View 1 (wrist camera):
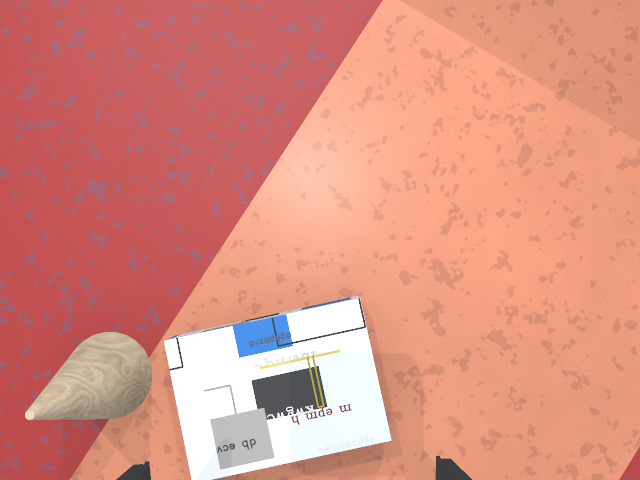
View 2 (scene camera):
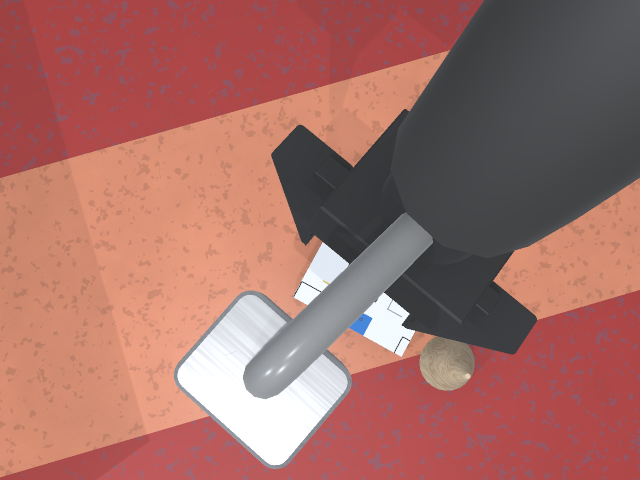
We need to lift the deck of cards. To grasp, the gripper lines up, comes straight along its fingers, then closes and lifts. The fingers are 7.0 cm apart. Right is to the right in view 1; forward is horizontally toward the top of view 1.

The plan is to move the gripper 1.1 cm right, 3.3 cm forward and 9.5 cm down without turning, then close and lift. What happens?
The fingers miss it, and close on air.
